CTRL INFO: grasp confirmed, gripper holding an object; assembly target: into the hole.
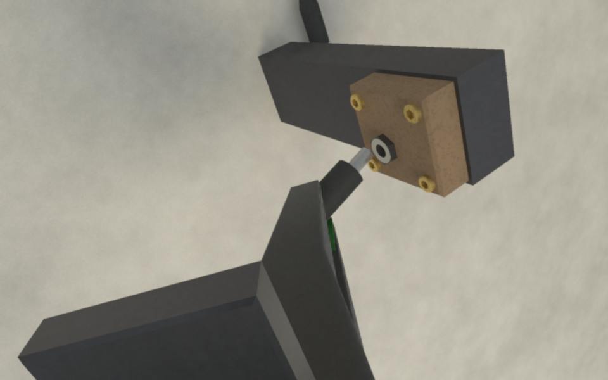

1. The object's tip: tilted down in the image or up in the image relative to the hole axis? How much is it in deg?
16 degrees up
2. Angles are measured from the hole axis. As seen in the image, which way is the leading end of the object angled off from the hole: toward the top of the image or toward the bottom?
top
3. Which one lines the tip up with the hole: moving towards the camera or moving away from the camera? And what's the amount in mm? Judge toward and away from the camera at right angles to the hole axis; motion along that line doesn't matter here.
0 mm
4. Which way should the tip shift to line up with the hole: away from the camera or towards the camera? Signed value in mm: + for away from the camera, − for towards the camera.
0
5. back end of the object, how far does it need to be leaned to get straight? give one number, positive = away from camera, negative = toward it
-8°
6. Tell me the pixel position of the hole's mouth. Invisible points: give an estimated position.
(380, 151)
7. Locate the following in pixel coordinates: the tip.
(369, 150)
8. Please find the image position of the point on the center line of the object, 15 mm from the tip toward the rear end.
(344, 178)
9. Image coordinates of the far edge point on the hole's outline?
(377, 152)
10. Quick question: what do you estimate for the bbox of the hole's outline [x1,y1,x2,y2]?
[375, 144, 385, 157]
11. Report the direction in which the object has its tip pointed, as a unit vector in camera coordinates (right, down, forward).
[0.67, -0.72, 0.21]
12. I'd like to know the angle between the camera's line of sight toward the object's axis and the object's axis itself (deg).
69
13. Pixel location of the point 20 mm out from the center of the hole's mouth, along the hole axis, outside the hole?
(341, 175)
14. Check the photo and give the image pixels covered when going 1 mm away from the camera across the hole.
1.3
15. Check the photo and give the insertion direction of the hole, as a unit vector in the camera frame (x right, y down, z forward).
[0.80, -0.48, 0.35]
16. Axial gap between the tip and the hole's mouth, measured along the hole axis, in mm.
4 mm
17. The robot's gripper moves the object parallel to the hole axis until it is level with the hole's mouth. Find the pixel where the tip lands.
(377, 145)
